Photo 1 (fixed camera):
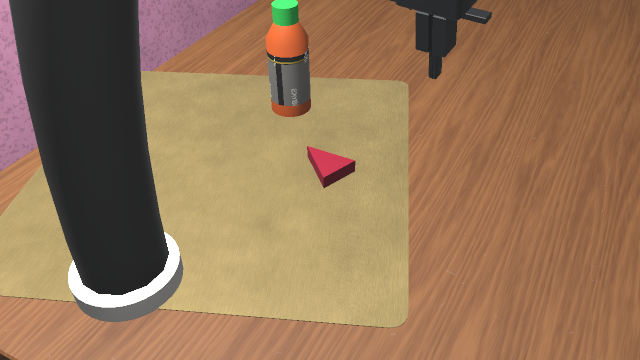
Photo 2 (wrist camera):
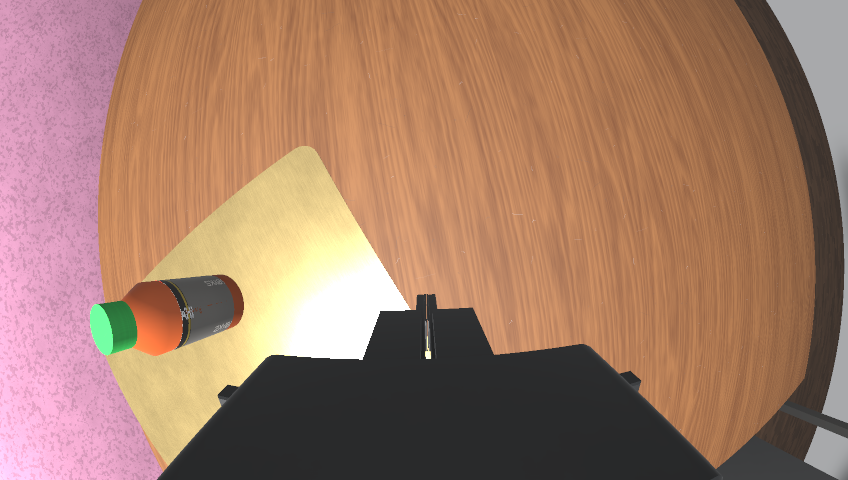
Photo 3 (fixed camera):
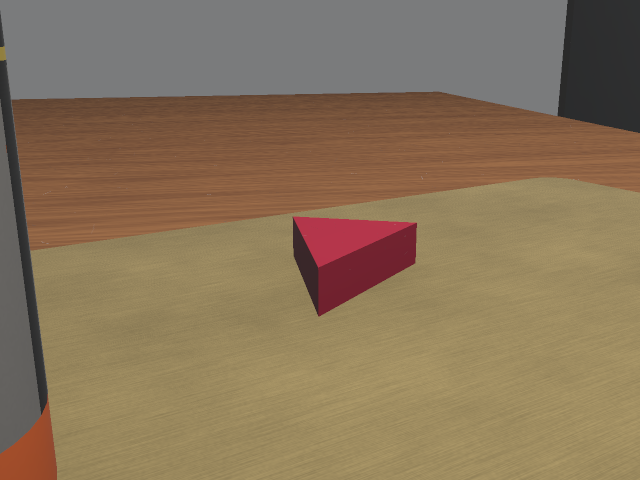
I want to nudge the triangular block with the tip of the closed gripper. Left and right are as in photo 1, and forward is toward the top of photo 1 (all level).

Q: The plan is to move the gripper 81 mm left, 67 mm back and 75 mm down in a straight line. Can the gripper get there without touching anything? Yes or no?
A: Yes
